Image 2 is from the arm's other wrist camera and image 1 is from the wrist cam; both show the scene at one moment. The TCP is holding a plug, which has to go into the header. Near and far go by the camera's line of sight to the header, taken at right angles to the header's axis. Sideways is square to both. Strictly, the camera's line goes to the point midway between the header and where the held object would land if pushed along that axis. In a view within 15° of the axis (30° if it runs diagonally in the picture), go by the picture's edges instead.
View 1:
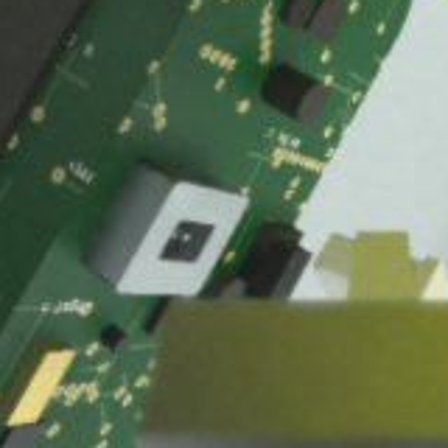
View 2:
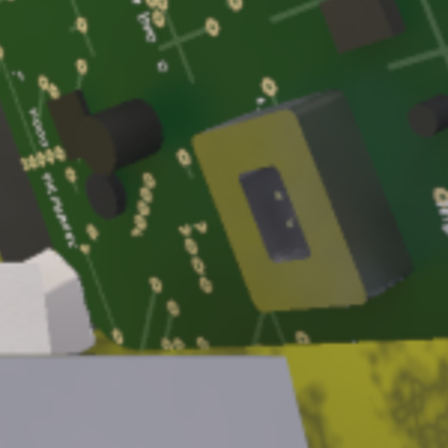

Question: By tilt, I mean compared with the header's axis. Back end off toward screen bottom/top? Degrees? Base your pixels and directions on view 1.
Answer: Toward screen top, 12°
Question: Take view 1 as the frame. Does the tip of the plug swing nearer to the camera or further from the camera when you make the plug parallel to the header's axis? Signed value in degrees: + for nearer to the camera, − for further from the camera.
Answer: +8
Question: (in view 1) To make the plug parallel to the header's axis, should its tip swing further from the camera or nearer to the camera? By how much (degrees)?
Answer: Nearer, 8°
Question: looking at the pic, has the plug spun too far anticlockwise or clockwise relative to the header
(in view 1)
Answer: clockwise
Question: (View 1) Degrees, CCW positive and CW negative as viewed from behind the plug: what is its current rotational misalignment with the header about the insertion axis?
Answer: -30°
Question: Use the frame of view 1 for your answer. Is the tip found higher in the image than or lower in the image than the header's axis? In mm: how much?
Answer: Higher, 8 mm
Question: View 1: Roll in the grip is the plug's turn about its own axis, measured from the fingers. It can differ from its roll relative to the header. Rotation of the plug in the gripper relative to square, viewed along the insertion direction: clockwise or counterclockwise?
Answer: Counterclockwise
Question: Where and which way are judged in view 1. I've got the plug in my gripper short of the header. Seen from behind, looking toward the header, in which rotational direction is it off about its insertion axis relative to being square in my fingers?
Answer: Counter-clockwise
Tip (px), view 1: x=330, y=267
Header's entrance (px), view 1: x=187, y=241
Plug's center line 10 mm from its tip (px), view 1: x=397, y=290
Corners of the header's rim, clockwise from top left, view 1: x=179, y=218, x=217, y=225, x=195, y=263, x=156, y=260
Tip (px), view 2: x=73, y=295
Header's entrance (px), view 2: x=273, y=214
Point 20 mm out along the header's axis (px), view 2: x=125, y=289
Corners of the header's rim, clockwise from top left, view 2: x=236, y=173, x=276, y=164, x=313, y=257, x=271, y=263
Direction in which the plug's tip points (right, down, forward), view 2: [0.86, -0.38, 0.35]
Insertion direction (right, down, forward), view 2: [0.80, -0.24, 0.55]
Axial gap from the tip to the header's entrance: 21 mm
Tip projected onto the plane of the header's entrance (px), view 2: x=223, y=222
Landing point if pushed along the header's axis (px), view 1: x=217, y=191
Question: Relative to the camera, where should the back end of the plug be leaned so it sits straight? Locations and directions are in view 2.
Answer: Toward the camera
